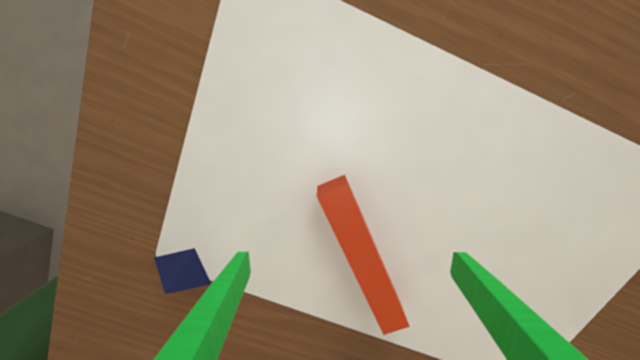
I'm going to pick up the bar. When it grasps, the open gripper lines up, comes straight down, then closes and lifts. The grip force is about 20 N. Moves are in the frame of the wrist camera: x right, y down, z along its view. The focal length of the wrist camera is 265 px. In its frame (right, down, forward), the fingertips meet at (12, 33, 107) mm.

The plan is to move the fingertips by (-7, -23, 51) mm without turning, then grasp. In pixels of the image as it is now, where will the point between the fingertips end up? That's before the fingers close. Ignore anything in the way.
(327, 196)

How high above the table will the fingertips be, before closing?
28 mm

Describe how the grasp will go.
The fingers miss it, and close on air.
